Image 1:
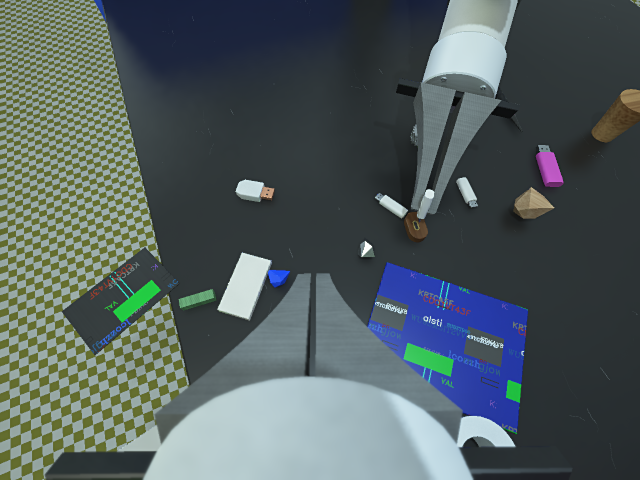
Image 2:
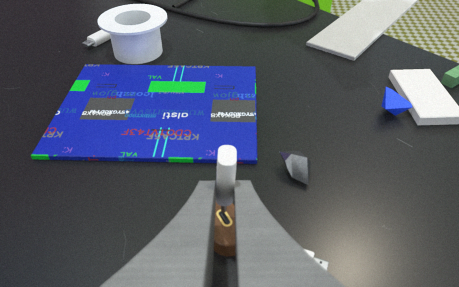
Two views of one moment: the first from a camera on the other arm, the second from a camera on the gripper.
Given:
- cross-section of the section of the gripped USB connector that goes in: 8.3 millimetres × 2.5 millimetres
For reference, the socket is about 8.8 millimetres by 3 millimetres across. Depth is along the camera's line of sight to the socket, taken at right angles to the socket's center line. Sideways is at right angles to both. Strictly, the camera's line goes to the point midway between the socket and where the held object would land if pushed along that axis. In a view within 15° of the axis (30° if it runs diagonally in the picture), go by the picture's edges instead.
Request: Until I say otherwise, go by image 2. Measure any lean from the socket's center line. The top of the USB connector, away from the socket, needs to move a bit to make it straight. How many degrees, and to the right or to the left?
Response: 3° to the left

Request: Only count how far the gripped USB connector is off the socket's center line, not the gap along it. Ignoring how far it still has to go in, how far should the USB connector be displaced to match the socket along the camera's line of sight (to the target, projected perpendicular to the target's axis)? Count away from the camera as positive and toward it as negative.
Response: +1 mm

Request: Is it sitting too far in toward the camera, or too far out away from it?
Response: Too far in toward the camera

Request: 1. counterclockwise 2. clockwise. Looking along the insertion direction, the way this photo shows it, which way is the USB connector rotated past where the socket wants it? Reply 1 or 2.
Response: 2

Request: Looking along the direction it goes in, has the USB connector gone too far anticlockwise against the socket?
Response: No

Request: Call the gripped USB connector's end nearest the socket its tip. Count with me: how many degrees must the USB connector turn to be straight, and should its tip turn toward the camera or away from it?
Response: 7 degrees, toward the camera.

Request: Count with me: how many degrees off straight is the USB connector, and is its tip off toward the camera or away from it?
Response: 7 degrees, away from the camera.
